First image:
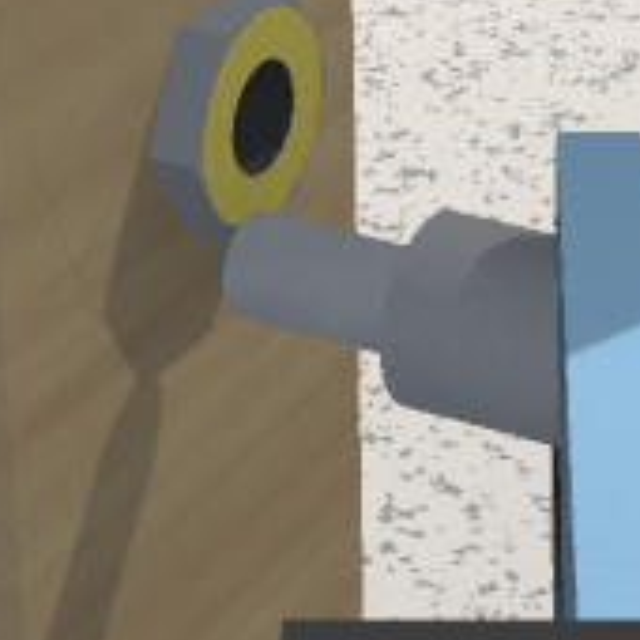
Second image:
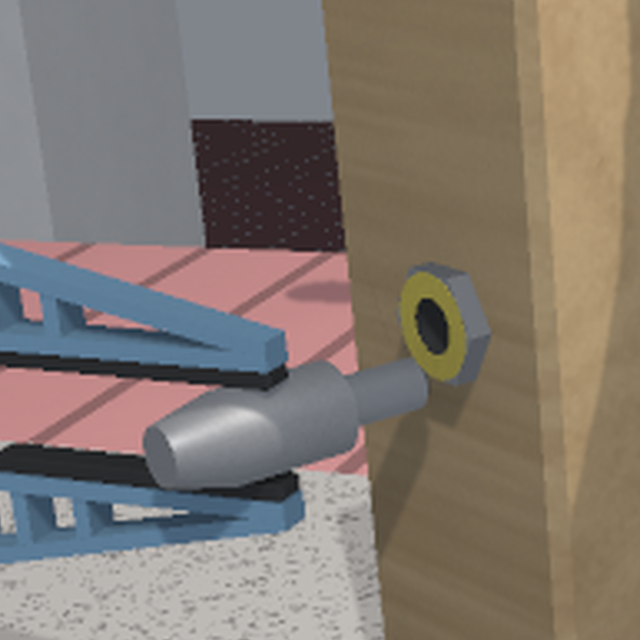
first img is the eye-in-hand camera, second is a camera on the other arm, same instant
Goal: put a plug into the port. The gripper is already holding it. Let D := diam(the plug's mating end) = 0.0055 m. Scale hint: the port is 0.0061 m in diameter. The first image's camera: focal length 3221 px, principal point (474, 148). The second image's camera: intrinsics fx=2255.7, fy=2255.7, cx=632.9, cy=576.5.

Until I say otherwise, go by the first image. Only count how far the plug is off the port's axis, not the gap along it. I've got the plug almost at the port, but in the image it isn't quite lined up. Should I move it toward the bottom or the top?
top
